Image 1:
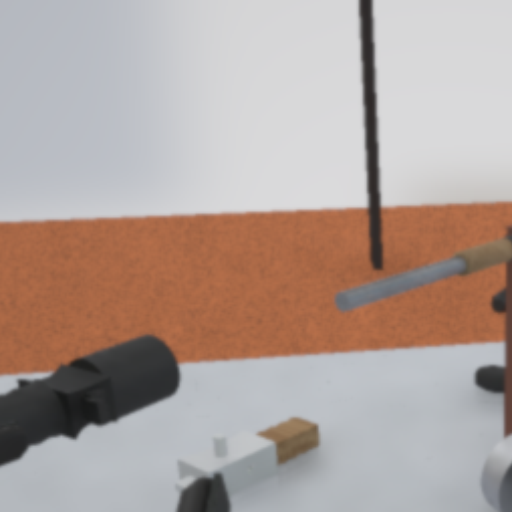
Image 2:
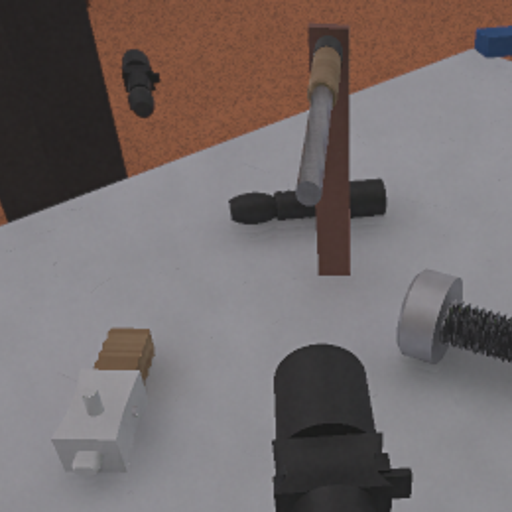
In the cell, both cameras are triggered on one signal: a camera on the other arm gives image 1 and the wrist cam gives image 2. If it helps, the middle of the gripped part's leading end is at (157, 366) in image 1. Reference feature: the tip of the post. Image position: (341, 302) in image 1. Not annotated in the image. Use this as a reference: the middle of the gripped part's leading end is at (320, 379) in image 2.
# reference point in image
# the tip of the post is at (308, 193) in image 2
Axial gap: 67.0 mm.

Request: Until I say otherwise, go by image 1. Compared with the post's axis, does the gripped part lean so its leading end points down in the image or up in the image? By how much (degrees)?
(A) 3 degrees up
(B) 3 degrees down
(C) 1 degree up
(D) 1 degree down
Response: A

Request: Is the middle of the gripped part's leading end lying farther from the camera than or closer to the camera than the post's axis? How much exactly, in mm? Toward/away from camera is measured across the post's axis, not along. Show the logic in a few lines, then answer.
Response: Image 1: leading end at (157, 366), post at (341, 302)
Image 2: leading end at (320, 379), post at (308, 193)
Let g be the gap along the axis, d the offset away from image 1's camera, and s the offset downward in image 1
s ≈ 1.1 mm
In image 1 it looks 45.1 mm out along the axis: 0.74 g + 0.67 d = 45.1
In image 2 it looks 6.2 mm across the axis (right is positive): -0.85 d + 0.53 s = 6.2
Solving: g = 66.9 mm, d = -6.6 mm
=> closer, 6.6 mm

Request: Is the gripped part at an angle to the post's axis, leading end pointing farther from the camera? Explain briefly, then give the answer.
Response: Leading end at (157, 366)
30 mm back along its center line: (41, 411)
If it were straight, that would be at (30, 407)
The difference has a component of 7.3 px closer to the camera
At about 2.05 px/mm, that's 7.3 / 2.05 = 3.6 mm
Its tail end leans asin(3.6 / 30) = 7° that way, so its leading end points farther from the camera
=> yes
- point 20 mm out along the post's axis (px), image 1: (290, 318)
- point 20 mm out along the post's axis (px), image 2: (302, 239)
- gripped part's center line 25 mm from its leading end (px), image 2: (332, 492)
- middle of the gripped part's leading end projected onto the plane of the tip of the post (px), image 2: (336, 188)
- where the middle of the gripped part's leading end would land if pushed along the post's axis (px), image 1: (357, 301)
